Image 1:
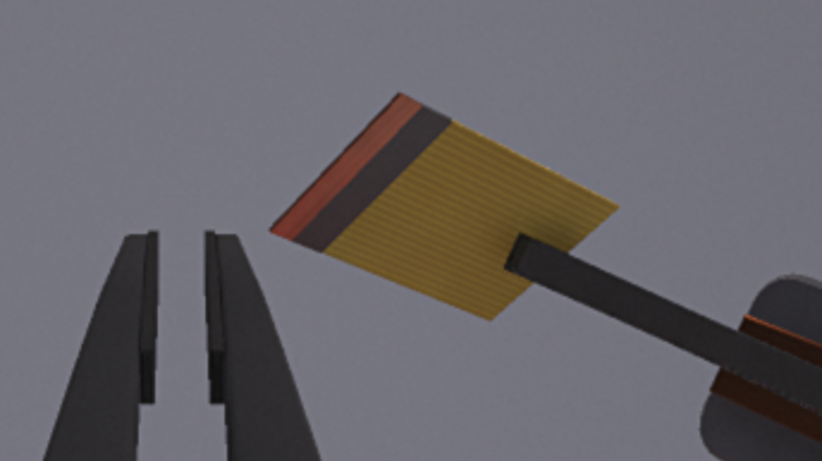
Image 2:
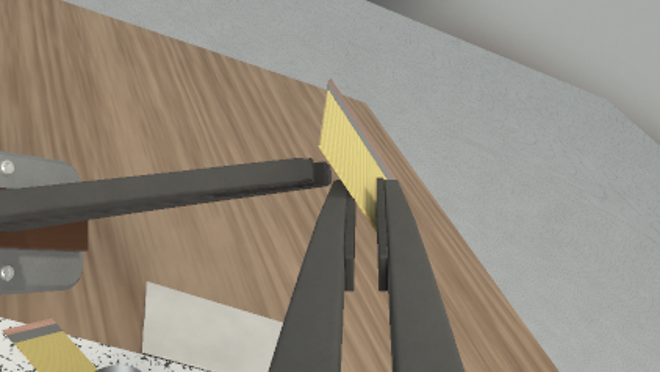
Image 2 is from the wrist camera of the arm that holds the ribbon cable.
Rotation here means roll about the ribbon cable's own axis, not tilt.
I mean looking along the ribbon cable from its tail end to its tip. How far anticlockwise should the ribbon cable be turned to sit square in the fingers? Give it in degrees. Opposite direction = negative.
-31.7
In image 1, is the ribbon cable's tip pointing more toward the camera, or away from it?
Toward
